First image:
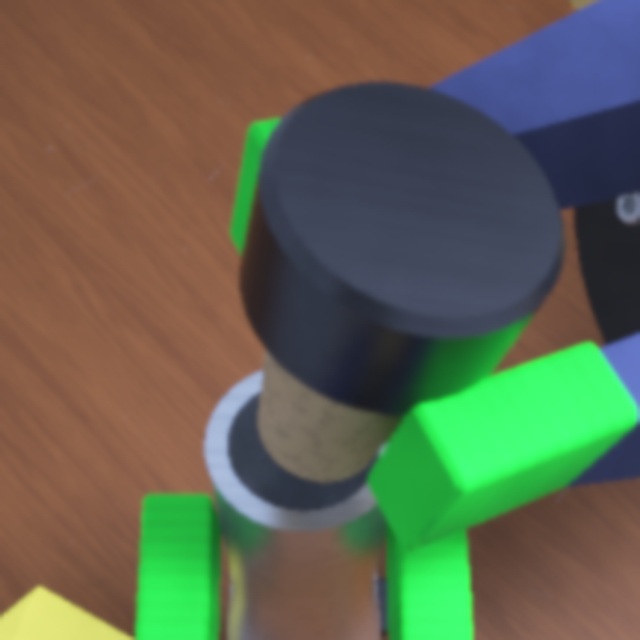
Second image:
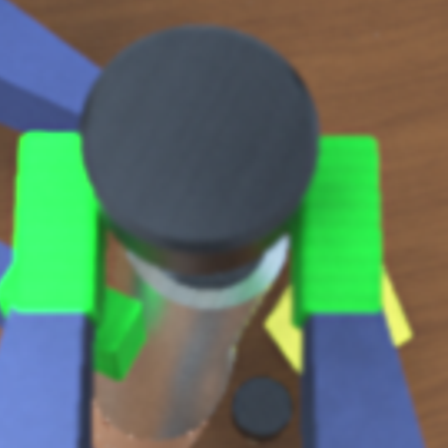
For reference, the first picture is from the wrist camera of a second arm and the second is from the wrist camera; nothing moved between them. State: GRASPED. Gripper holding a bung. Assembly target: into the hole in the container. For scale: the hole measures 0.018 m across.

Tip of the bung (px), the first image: x=318, y=426
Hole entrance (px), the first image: x=303, y=442
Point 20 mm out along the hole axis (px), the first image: x=303, y=327
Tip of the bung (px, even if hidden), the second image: x=198, y=220
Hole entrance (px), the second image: x=205, y=229
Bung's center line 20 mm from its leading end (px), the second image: x=199, y=174
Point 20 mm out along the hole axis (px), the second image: x=230, y=161
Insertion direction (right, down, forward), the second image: [-0.14, 0.40, 0.91]
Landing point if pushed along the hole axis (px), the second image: x=193, y=235
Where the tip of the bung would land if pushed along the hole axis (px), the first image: x=318, y=450
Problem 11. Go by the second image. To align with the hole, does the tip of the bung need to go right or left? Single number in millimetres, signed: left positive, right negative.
-1.3
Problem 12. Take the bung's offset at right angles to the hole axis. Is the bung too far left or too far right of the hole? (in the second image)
left
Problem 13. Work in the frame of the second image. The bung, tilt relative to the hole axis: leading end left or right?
Right
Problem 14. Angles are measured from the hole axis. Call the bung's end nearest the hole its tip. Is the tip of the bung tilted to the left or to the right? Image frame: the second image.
The tip is tilted to the right.
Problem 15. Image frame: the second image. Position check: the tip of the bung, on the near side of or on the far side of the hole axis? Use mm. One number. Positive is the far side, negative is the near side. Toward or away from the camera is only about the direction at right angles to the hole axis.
-1.5
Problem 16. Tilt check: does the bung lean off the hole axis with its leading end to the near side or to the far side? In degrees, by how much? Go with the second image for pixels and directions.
12° to the far side
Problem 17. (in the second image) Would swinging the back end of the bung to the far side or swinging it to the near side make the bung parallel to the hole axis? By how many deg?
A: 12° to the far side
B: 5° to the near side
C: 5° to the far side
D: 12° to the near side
A
